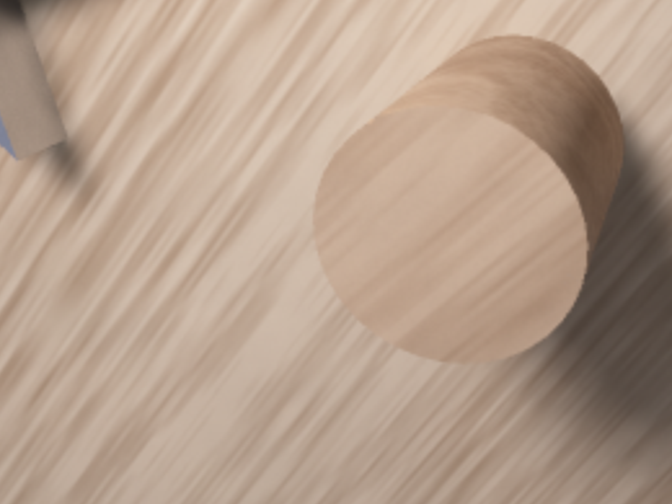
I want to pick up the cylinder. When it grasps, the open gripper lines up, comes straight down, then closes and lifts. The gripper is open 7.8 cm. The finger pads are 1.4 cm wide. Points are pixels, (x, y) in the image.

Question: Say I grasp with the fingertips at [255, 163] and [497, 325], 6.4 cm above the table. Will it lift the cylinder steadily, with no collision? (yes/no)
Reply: no
